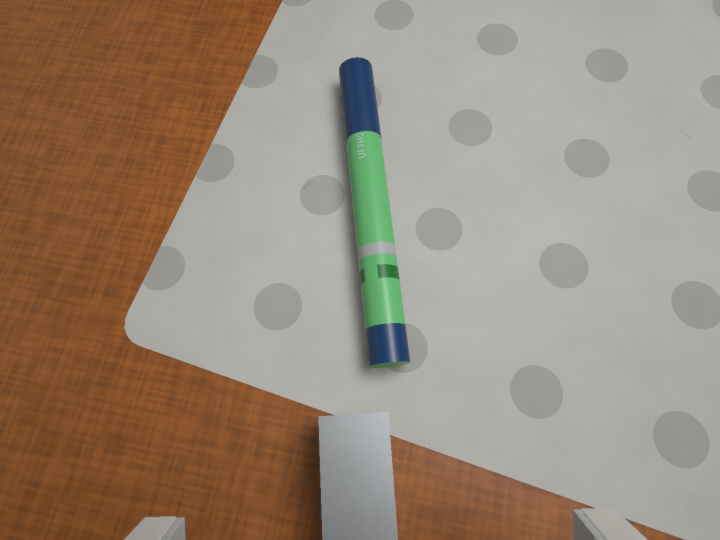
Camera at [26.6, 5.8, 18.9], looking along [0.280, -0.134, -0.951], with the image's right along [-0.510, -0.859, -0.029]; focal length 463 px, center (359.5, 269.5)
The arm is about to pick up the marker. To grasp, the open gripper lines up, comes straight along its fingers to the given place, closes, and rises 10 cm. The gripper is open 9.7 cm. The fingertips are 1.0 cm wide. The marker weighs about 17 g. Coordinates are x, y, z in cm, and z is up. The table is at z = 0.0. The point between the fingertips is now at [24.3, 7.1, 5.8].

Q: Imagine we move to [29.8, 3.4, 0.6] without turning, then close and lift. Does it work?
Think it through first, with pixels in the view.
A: Open fingertips: [263, 320] and [504, 313]
Their height above the table: 0.6 cm
Way in: clear.
The fingers overlap it by 1.2 cm from their tips.
Width at the pads: 1.6 cm
Once gripped, the pads press on it about 5° from head-on.
Weight: about 17 g
Center of mass: [370, 200]
The pads can hold that.
Answer: Yes.

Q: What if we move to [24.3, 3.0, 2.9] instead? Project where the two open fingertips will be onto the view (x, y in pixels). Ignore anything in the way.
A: [333, 443] and [635, 436]

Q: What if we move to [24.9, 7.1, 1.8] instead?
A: [224, 488] and [511, 482]
